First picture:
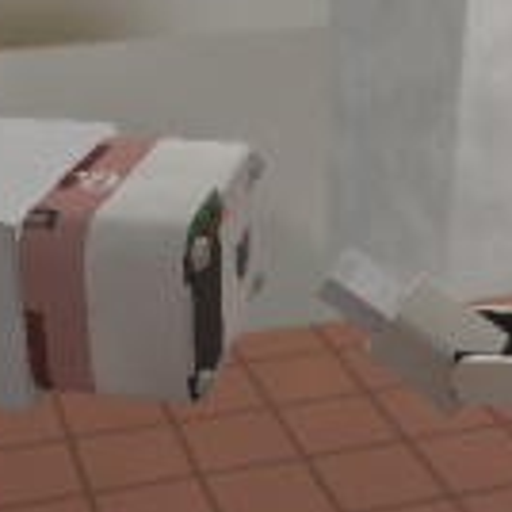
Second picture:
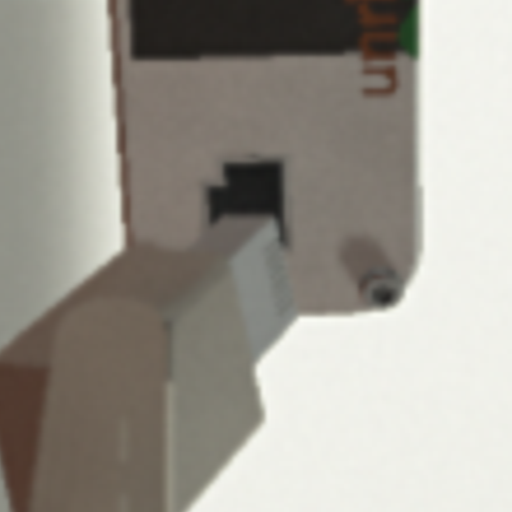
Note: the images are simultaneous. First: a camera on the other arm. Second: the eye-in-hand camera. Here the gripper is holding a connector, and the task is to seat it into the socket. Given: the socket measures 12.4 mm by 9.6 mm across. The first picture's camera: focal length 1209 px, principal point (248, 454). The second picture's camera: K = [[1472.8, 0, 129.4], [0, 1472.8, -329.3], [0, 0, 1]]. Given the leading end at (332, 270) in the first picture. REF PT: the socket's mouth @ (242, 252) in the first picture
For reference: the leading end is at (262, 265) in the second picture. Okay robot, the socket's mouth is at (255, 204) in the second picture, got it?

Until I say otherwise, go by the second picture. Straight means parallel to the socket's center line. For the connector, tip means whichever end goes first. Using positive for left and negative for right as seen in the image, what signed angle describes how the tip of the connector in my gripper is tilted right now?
-31°

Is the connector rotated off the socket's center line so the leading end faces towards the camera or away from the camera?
away

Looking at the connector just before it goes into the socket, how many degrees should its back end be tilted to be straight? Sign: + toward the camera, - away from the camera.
-9°

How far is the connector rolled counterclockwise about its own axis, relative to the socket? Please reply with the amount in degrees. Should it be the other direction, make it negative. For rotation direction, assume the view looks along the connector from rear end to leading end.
+14

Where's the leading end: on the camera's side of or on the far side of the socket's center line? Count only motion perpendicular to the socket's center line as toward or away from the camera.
camera's side

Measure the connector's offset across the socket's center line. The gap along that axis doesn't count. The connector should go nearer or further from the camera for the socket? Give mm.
Further, 7 mm.

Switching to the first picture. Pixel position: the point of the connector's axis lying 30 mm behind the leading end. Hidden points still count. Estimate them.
(448, 354)

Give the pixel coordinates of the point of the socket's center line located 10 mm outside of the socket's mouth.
(287, 255)

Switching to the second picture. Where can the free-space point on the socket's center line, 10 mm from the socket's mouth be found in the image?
(258, 255)

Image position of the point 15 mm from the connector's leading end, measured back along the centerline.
(192, 333)

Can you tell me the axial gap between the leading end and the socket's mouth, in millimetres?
21 mm

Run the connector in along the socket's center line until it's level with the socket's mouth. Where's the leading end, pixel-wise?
(253, 156)

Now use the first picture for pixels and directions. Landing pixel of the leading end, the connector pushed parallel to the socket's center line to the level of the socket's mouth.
(236, 264)
